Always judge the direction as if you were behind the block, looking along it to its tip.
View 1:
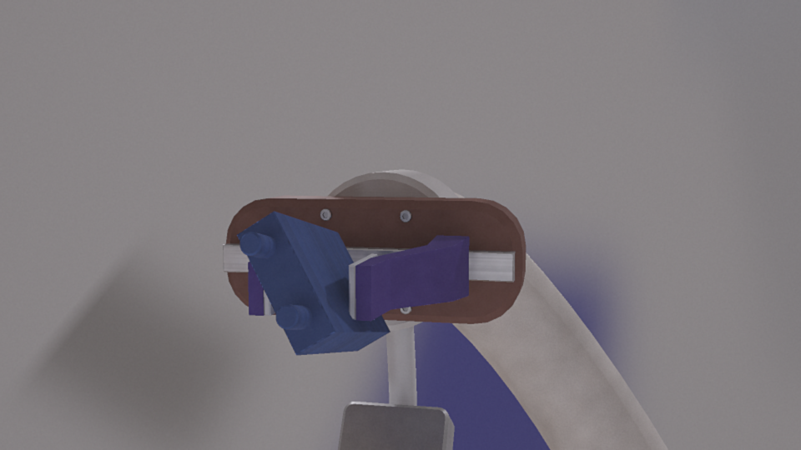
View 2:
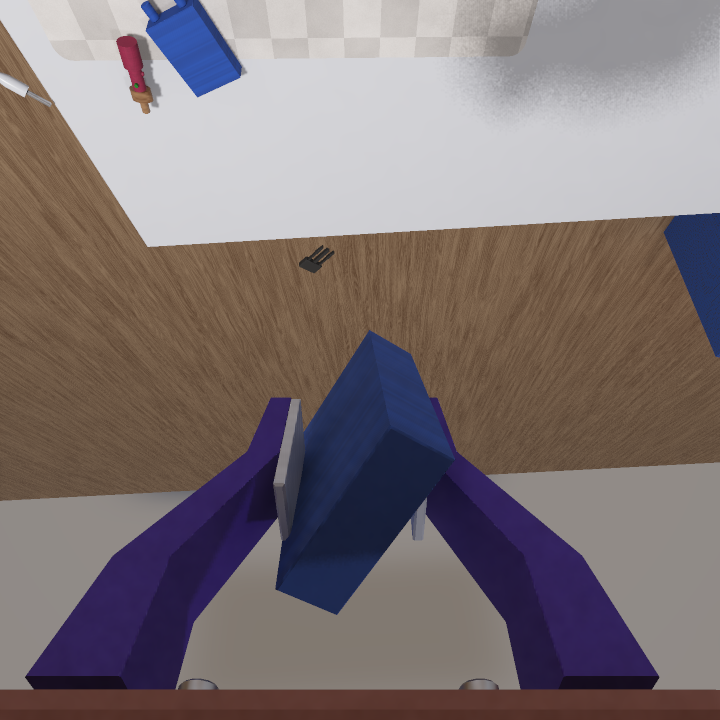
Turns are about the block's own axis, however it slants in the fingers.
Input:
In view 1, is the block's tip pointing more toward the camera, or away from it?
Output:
Toward
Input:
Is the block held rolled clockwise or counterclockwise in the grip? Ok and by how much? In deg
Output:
Clockwise, 32°
